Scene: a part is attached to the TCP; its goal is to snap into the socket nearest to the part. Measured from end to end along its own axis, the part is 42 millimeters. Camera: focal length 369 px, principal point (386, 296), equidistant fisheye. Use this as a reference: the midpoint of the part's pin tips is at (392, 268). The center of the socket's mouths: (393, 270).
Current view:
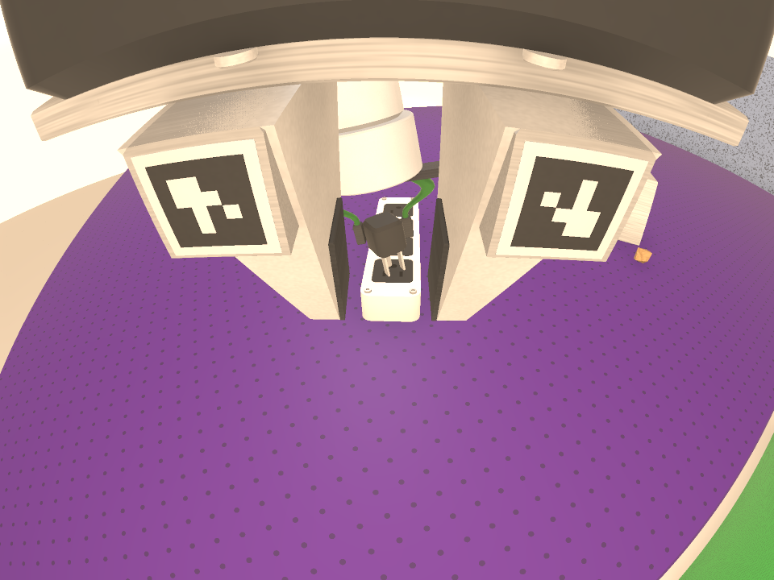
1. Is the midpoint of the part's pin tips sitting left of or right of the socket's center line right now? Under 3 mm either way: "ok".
ok
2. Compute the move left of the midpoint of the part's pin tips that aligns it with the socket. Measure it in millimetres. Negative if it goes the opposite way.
0
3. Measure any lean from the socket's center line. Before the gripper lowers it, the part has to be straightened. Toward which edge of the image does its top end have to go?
Right
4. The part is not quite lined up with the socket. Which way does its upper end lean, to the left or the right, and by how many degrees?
To the left, 10°
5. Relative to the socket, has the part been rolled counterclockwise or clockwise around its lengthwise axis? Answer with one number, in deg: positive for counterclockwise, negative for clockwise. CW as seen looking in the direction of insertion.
+29
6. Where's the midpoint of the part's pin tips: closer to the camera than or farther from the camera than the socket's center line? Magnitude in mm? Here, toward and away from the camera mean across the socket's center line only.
Closer, 2 mm
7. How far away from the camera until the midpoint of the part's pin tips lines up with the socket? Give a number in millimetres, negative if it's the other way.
+2
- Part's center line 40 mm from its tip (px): (381, 221)
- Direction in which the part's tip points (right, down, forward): [0.19, 0.78, 0.59]
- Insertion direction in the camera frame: [0.02, 0.80, 0.61]
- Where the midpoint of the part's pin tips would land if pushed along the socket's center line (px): (392, 271)
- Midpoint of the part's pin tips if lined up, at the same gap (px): (393, 267)
